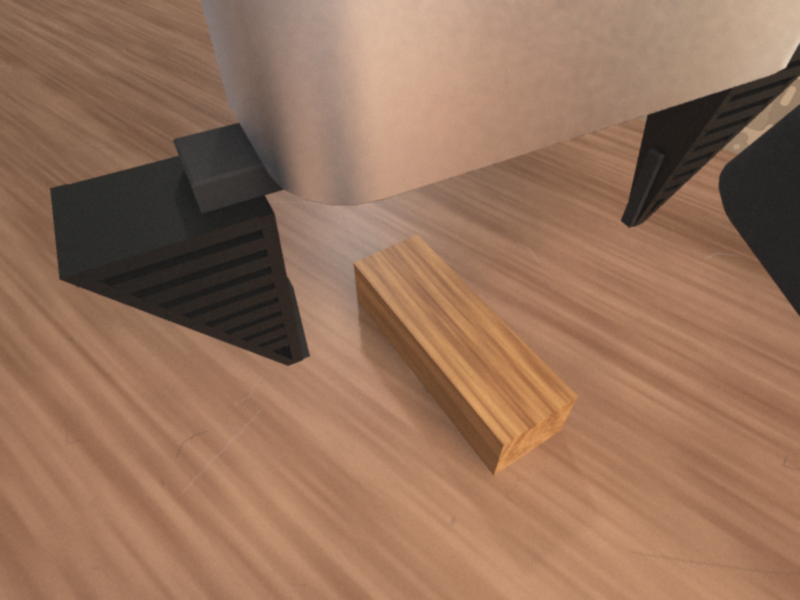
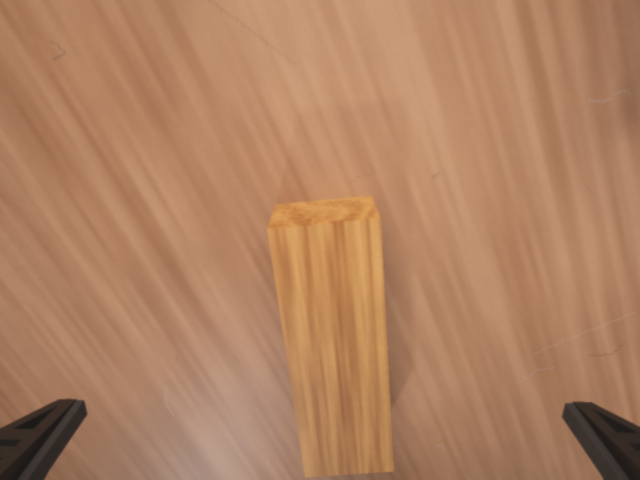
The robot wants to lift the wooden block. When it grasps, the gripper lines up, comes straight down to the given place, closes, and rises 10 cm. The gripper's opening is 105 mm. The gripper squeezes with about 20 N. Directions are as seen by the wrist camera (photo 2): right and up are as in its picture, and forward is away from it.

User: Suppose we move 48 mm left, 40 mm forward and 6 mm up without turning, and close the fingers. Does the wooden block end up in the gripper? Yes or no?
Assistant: No
